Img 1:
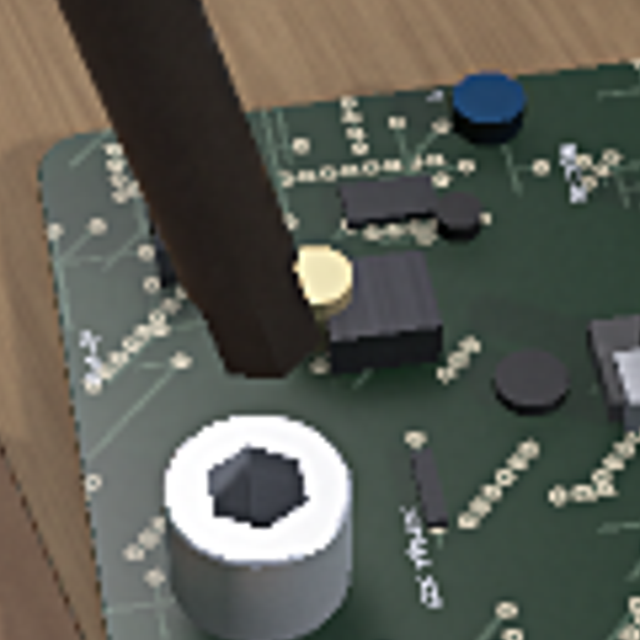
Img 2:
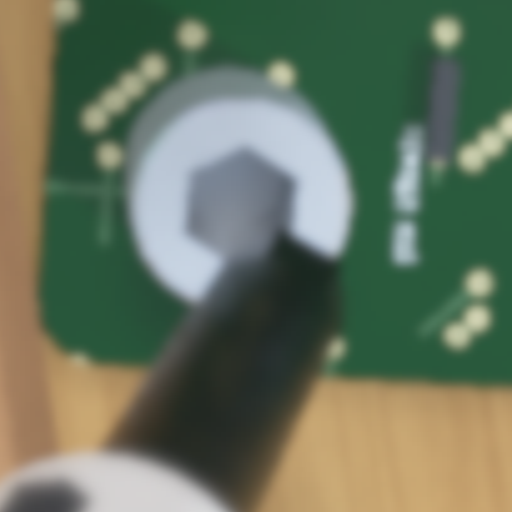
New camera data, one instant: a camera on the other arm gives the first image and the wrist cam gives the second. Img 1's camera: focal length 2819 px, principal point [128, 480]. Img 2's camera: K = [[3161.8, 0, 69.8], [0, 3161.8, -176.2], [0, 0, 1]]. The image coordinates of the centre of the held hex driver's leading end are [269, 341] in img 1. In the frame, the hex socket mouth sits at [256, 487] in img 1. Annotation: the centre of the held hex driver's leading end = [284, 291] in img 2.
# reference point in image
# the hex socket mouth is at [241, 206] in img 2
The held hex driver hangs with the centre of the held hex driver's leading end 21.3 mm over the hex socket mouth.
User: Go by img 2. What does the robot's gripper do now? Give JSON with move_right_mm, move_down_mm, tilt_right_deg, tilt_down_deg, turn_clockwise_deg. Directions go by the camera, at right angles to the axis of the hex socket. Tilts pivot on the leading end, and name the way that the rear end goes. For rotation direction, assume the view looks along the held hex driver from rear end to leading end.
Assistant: {"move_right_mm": -1.3, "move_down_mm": -1.1, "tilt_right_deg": 13, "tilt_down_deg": 1, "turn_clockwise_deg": 6}
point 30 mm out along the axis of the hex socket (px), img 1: [250, 265]
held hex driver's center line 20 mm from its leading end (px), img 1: [207, 188]
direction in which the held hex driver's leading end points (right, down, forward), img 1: [0.29, 0.56, 0.78]
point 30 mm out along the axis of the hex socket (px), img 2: [279, 309]
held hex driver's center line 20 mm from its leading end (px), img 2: [244, 363]
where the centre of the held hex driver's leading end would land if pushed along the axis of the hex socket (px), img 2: [257, 219]
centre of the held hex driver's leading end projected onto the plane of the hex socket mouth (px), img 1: [273, 493]

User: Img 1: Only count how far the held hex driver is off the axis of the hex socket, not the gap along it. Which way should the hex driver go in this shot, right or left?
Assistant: It should go left.

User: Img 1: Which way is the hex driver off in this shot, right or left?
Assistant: It's off to the right.

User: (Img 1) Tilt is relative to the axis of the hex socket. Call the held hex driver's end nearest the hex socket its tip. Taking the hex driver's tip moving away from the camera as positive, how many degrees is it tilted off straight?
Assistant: 1.6°
